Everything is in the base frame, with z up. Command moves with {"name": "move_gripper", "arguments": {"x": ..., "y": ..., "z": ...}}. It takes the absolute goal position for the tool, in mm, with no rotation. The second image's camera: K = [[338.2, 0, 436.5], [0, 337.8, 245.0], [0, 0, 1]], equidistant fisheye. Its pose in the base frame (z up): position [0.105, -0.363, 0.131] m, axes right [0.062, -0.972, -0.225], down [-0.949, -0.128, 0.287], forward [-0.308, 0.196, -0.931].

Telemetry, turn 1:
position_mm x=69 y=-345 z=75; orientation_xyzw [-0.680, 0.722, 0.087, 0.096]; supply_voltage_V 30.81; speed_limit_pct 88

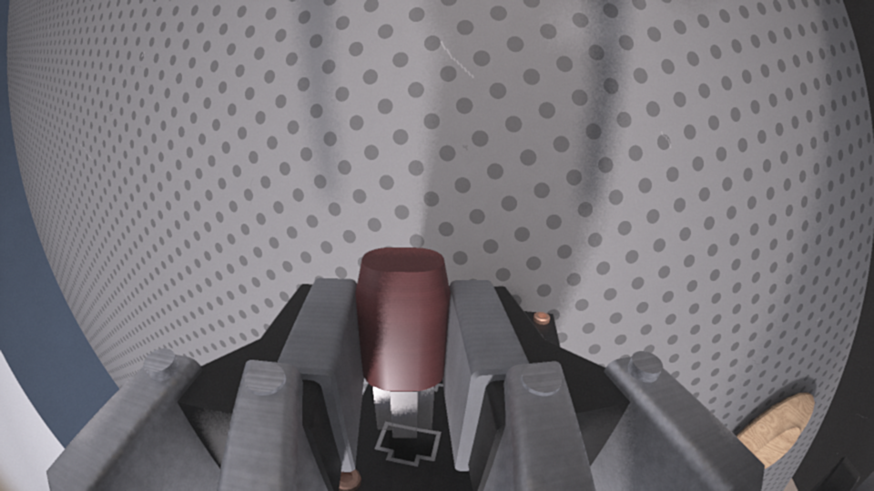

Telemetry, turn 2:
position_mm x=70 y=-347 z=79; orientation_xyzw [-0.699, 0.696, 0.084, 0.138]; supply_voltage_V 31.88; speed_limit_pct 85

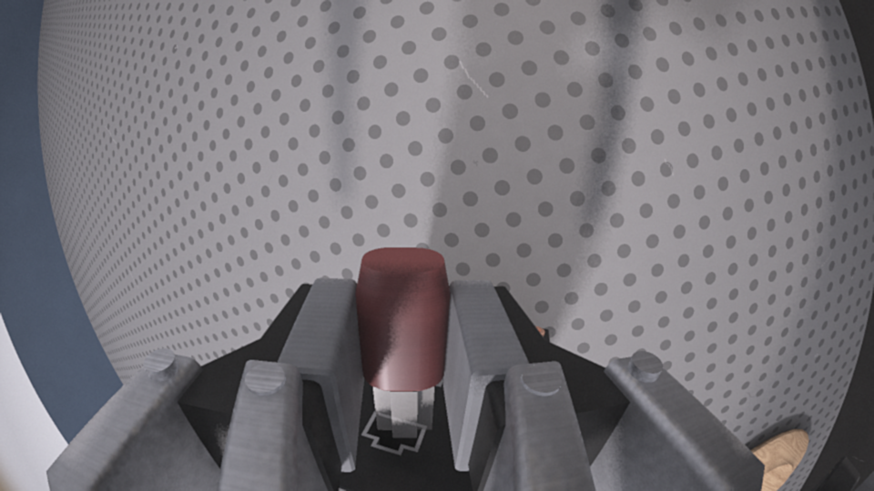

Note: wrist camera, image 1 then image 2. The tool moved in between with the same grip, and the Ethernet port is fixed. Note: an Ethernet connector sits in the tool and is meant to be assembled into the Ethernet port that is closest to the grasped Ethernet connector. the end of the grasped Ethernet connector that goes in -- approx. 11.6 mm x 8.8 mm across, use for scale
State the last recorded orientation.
[-0.699, 0.696, 0.084, 0.138]
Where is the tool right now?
x=70 y=-347 z=79
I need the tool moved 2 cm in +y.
{"name": "move_gripper", "arguments": {"x": 70, "y": -327, "z": 79}}
